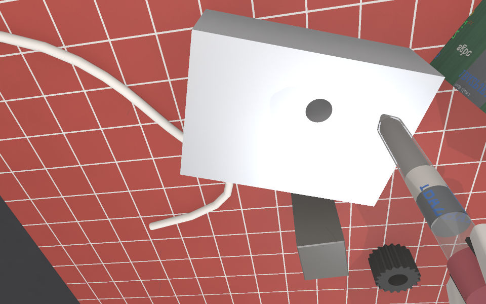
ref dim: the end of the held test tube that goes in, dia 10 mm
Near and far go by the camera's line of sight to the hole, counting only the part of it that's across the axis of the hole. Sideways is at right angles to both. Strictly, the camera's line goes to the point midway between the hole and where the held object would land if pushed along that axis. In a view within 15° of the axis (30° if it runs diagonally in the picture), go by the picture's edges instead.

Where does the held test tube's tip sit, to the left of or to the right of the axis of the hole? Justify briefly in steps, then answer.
Tip at (383, 116), hole at (318, 110)
Gap along the axis ≈ 6.9 mm
Pushed straight in, it lands at (378, 109)
Its miss has a component of 54.9 px right
Scale that way ≈ 2.36 px/mm
Offset = 54.9 / 2.36 = 23.3 mm
Final answer: Right
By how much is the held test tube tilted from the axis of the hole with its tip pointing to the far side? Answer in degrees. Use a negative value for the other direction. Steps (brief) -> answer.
If it were straight, the held test tube would be seen about 34° from end-on
It's seen about 35° from end-on
Its rear end leans 35 - 34 = 1° to the far side, so its tip points to the near side
Final answer: -1
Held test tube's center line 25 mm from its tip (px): (404, 149)
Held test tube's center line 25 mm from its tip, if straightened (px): (404, 149)
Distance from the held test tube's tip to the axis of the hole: 26.2 mm
